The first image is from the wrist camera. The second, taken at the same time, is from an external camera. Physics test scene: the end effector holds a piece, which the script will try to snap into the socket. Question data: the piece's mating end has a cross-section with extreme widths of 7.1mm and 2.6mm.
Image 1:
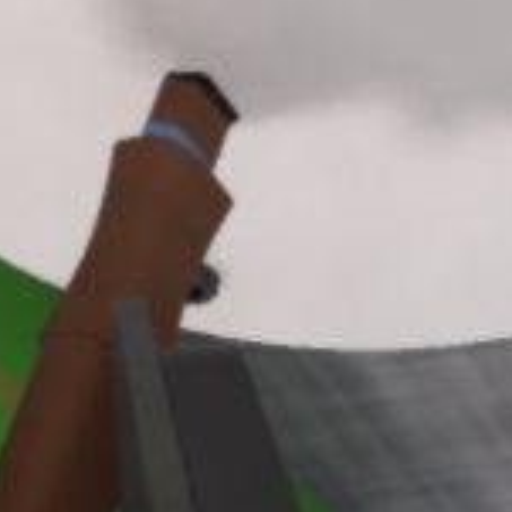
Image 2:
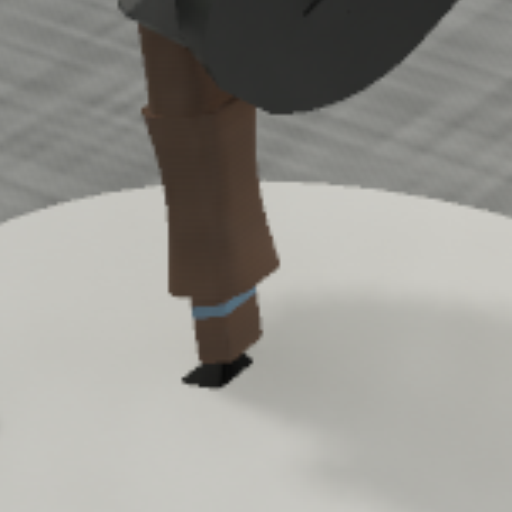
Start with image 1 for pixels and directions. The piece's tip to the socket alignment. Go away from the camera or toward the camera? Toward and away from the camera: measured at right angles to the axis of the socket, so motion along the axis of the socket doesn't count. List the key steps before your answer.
Image 1: leading end at [200, 105], socket at [205, 100]
Image 2: leading end at [234, 348], socket at [220, 368]
Let g be the gap along the axis, d the offset away from image 1's camera, and s the offset to the right in image 1
s ≈ -0.3 mm
In image 1 it looks 0.3 mm out along the axis: 0.77 g + 0.63 d = 0.3
In image 2 it looks 1.8 mm out along the axis: 0.87 g - 0.27 d - 0.42 s = 1.8
Solving: g = 1.5 mm, d = -1.4 mm
Answer: Away
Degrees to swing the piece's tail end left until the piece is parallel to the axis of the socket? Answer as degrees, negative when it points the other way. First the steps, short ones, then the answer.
Leading end at [200, 105]
20 mm back along its center line: [106, 352]
If it were straight, that would be at [176, 348]
The difference has a component of 69.7 px left
At about 15.34 px/mm, that's 69.7 / 15.34 = 4.5 mm
Its tail end leans asin(4.5 / 20) = 13° that way, so its leading end points right
Answer: -13
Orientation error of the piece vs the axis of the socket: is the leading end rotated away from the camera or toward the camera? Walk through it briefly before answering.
If it were straight, the piece would be seen about 51° from end-on
It's seen about 60° from end-on
Its tail end leans 60 - 51 = 9° away from the camera, so its leading end points toward the camera
Answer: Toward
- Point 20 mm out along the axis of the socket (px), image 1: [182, 338]
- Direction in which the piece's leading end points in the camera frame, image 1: [0.35, -0.73, 0.59]
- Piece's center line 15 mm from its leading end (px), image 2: [209, 172]
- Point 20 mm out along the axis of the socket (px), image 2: [247, 145]
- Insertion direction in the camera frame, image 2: [-0.03, 0.84, 0.54]
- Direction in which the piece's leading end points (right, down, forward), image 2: [0.18, 0.90, 0.39]
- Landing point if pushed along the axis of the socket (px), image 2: [232, 364]
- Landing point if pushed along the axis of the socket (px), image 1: [201, 89]
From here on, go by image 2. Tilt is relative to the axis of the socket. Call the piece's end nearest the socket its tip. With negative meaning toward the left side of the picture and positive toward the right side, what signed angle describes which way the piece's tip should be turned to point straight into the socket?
-14°
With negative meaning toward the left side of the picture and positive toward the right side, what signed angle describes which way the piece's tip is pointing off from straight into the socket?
+14°
